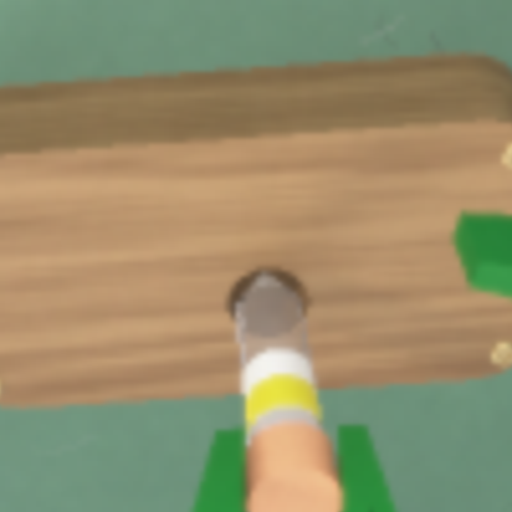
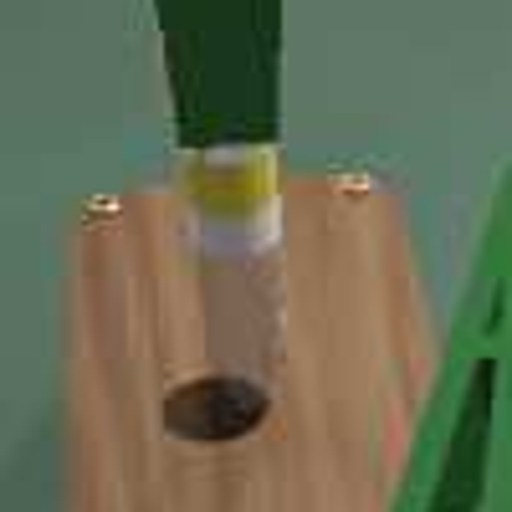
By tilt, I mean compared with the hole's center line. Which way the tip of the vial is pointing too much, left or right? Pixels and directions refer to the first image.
It points too much to the left.

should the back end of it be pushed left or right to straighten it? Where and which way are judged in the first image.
left

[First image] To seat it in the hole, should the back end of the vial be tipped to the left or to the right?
left

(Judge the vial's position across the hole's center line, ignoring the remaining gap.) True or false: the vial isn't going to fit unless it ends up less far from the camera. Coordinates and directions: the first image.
False
